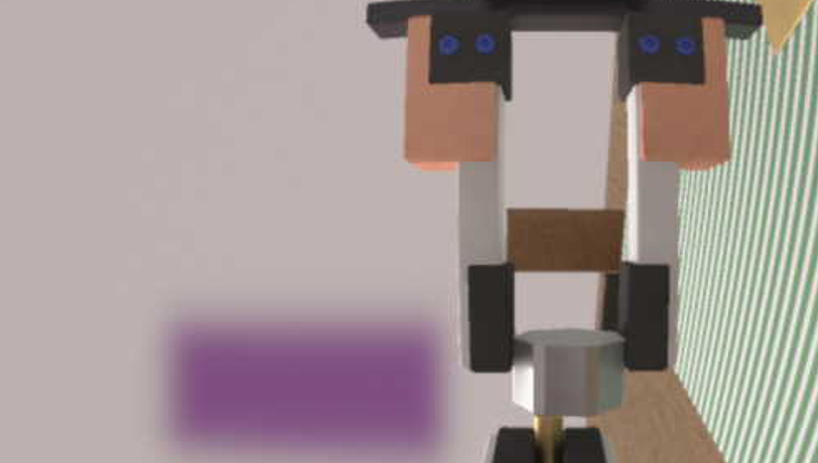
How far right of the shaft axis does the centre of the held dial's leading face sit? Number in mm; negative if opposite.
+4.6
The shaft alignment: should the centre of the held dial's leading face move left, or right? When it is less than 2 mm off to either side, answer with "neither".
Left
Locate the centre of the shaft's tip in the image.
(549, 415)
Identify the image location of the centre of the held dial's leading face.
(568, 401)
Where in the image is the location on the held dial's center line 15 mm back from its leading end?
(569, 338)
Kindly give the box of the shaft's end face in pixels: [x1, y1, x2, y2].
[535, 411, 563, 419]
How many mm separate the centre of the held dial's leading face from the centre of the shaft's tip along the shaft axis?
3.2 mm
